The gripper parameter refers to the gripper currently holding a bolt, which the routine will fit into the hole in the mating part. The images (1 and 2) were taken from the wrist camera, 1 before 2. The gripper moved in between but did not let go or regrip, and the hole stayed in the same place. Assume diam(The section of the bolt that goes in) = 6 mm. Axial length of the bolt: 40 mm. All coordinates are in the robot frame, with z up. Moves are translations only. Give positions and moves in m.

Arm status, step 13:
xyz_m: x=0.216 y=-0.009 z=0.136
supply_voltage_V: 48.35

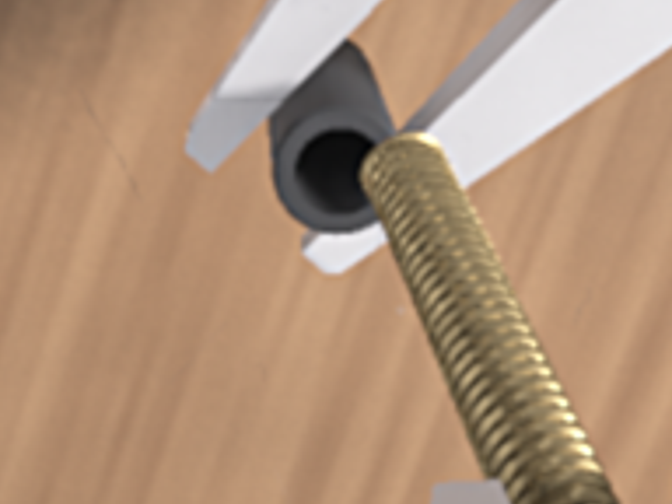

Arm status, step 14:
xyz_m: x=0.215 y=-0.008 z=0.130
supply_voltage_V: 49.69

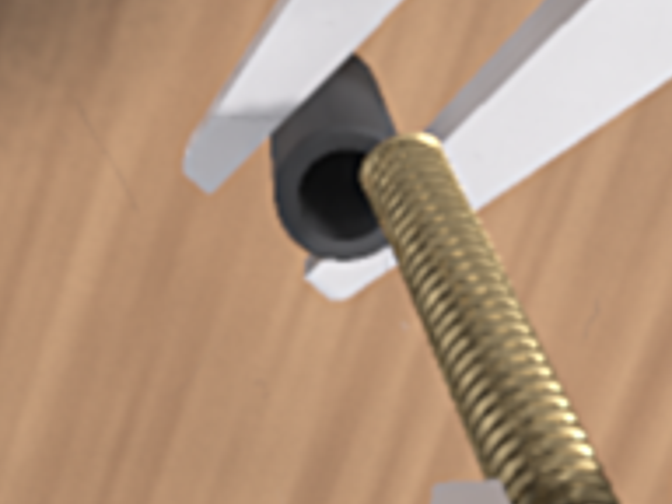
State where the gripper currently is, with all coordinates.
x=0.215 y=-0.008 z=0.130

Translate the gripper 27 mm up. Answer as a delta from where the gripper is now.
x=0.000 y=0.000 z=0.027

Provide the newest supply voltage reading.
49.69 V

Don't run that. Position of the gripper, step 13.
x=0.216 y=-0.009 z=0.136
